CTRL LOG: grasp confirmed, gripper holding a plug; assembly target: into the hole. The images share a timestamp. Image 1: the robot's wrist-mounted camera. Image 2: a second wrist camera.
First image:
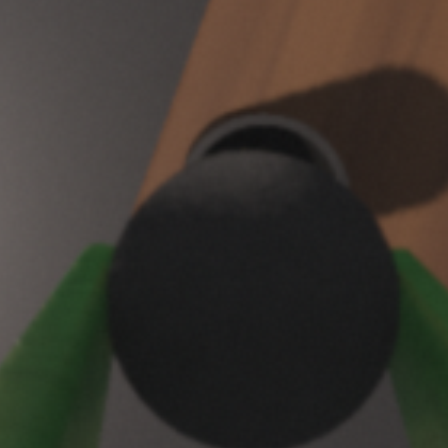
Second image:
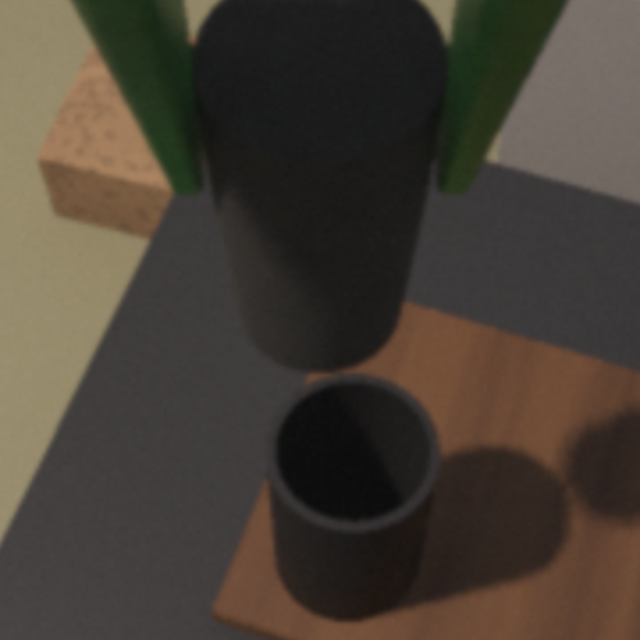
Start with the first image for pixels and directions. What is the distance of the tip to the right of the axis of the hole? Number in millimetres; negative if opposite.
-5

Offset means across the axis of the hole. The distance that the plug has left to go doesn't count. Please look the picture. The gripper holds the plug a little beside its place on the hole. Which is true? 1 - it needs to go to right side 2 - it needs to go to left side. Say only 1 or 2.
1

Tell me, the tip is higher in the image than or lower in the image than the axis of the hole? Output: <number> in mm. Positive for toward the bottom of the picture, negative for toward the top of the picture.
0

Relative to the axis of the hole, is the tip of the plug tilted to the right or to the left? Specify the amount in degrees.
0°

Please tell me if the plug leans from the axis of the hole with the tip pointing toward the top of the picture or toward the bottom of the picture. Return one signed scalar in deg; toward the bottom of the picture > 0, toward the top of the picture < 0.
1
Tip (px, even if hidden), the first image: (238, 239)
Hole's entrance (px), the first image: (263, 201)
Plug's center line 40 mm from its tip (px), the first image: (252, 299)
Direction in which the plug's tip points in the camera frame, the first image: [0.01, 0.09, 1.00]
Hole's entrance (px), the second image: (352, 450)
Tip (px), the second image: (319, 302)
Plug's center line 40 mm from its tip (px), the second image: (319, 65)
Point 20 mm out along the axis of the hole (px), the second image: (356, 386)
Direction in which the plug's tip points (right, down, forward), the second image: [0.00, 0.44, 0.90]
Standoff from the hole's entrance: 42 mm
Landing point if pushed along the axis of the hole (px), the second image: (320, 450)
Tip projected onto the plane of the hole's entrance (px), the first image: (231, 201)

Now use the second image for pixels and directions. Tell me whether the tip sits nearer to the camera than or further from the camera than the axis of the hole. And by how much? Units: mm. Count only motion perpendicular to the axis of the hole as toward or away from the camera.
0 mm

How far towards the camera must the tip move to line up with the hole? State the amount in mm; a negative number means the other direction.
0
